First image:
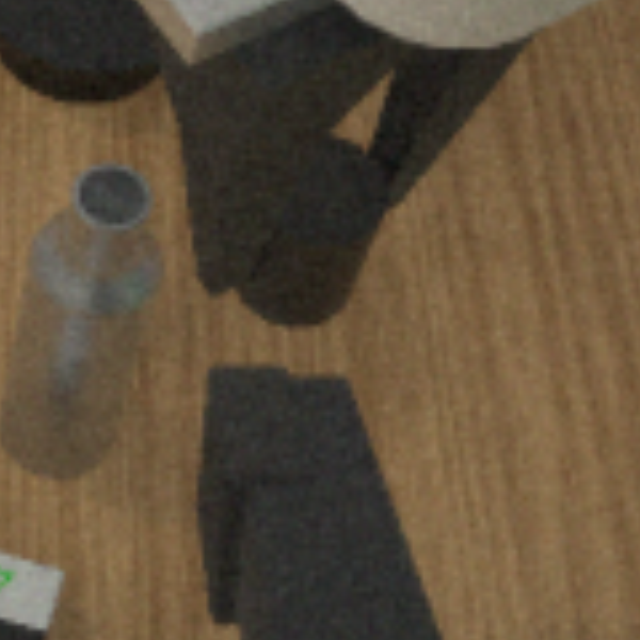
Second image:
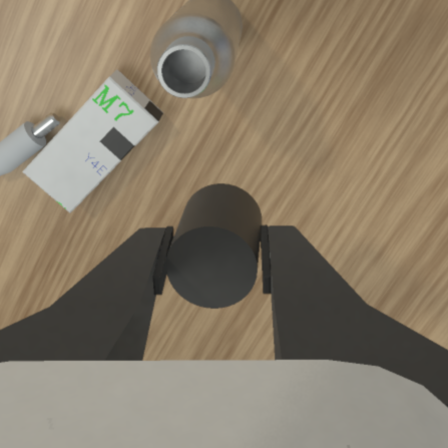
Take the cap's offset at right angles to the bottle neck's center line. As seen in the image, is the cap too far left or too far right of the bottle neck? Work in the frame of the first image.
Too far right

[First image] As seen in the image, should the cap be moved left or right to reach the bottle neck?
Left

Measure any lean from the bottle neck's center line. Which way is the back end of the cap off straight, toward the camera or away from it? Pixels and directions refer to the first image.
Toward the camera, by 2°.

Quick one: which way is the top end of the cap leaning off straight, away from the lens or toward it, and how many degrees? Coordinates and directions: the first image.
Toward the lens, 2°

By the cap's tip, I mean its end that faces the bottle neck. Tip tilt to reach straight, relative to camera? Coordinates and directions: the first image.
2° toward the camera.

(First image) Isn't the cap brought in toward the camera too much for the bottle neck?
Yes

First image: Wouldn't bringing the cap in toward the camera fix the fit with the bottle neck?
No
